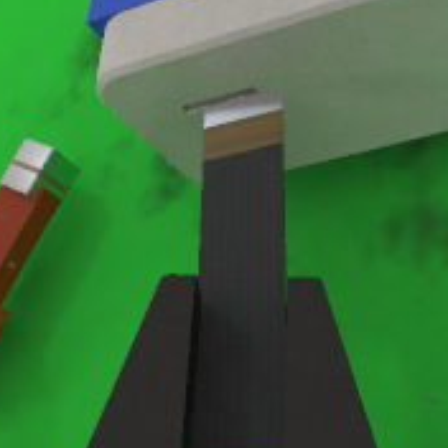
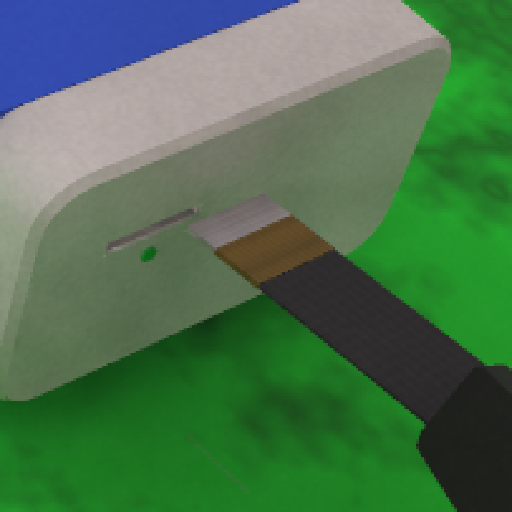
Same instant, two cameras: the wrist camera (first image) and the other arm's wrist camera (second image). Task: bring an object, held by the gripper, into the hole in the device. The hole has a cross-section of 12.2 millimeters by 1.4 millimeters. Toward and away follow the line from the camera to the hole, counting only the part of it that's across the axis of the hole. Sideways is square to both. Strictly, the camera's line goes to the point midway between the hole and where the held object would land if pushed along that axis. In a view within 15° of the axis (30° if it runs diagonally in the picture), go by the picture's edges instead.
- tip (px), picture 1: (243, 98)
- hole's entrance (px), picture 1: (219, 100)
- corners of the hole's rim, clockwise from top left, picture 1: (182, 108), (253, 88), (257, 93), (186, 112)
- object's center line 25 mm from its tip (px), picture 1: (241, 246)
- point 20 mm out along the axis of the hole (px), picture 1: (211, 218)
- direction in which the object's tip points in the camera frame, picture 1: [0.01, -0.72, 0.70]
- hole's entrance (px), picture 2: (154, 229)
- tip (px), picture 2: (225, 211)
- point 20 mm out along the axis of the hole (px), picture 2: (281, 363)
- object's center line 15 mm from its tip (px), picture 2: (335, 298)
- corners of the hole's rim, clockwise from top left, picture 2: (110, 244), (200, 205), (197, 214), (107, 253)
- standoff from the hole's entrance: 3.4 mm
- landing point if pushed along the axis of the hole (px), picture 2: (204, 190)
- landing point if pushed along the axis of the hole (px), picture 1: (244, 79)

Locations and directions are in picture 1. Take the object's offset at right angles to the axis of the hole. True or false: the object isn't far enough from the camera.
True

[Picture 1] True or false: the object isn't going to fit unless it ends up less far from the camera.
False

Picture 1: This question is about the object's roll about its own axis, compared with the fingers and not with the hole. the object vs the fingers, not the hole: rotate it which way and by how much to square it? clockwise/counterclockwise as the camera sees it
clockwise, 19.7°

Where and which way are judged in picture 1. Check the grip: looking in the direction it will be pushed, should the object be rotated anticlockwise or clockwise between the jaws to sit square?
It should be rotated clockwise between the jaws.

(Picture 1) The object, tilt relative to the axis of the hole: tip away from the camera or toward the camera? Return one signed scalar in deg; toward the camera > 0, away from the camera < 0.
-6.5

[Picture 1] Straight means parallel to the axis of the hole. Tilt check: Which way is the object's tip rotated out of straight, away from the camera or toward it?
The tip is rotated 6.5° away from the camera.

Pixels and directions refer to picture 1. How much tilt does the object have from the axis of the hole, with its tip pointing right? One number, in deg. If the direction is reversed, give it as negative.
-1.6

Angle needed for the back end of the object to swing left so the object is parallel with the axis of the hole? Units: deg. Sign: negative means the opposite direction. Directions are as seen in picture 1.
+1.6

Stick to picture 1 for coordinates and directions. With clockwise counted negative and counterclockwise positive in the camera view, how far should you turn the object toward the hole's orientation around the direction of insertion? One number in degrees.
+6.4°

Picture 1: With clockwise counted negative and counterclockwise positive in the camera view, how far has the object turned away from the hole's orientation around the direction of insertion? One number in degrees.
-6.4°

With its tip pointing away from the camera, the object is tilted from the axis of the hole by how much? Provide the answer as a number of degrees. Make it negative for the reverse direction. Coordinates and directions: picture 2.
+0.8

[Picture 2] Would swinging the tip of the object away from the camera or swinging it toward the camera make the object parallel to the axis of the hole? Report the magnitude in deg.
0.8° toward

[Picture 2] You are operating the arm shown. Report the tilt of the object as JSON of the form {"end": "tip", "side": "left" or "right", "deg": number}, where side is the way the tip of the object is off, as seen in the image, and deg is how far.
{"end": "tip", "side": "left", "deg": 6.6}

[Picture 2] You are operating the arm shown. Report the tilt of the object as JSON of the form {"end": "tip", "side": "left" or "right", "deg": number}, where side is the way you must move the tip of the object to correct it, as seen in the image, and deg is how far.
{"end": "tip", "side": "right", "deg": 6.6}
